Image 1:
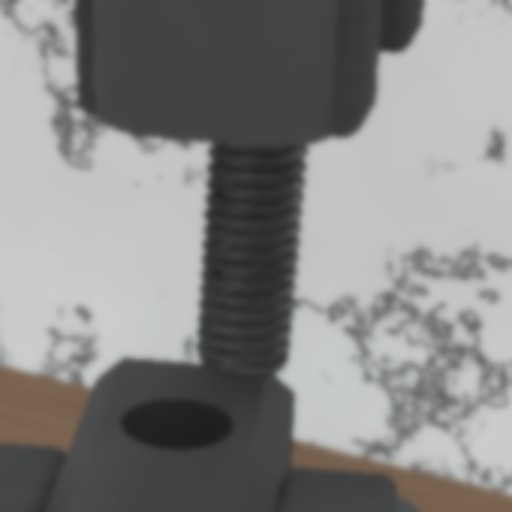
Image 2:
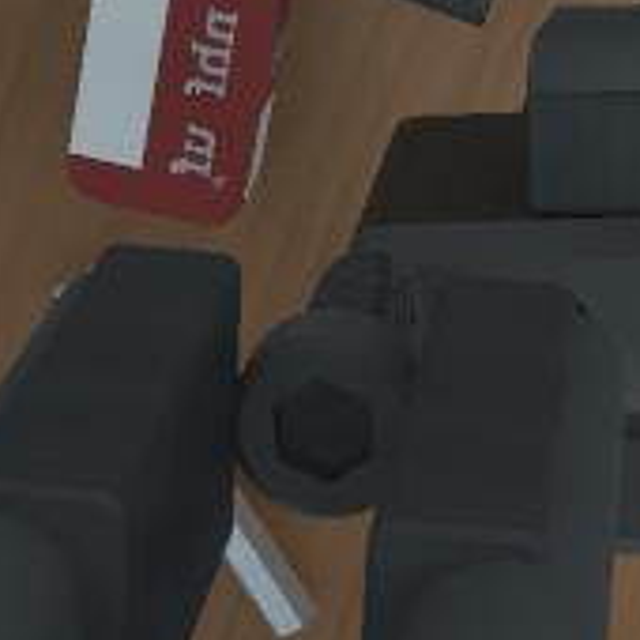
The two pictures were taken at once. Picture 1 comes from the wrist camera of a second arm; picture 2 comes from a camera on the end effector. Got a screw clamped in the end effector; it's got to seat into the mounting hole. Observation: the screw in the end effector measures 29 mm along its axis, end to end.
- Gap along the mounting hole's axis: 0.5 mm
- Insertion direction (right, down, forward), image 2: [0.08, -0.39, 0.92]
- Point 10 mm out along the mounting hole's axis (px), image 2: [528, 388]
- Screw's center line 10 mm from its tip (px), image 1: [251, 243]
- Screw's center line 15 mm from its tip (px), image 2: [347, 362]
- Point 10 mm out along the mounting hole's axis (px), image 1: [180, 304]
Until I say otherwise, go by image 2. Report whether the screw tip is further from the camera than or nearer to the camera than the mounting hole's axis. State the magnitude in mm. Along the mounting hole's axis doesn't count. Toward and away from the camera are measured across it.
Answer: 0.3 mm nearer
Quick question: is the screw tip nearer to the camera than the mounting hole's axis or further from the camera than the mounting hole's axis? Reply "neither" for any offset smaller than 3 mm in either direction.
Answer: neither
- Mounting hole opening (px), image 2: [535, 340]
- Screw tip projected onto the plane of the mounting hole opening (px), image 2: [371, 295]
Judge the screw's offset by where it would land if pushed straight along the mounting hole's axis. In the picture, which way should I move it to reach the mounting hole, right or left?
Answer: right
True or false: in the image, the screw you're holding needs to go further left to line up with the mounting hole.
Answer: False
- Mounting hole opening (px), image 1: [177, 423]
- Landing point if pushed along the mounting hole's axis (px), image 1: [242, 363]
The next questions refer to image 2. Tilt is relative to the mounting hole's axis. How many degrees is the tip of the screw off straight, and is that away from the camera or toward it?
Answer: 1.9°, away from the camera
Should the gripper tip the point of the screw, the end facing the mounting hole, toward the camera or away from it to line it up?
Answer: Toward the camera
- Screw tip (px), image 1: [242, 357]
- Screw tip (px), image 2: [370, 297]
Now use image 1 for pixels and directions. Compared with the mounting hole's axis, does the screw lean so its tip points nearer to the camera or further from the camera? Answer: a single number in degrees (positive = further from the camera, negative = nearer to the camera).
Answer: 0.8
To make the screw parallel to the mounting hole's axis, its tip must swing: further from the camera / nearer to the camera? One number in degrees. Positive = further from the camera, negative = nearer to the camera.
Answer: -0.8
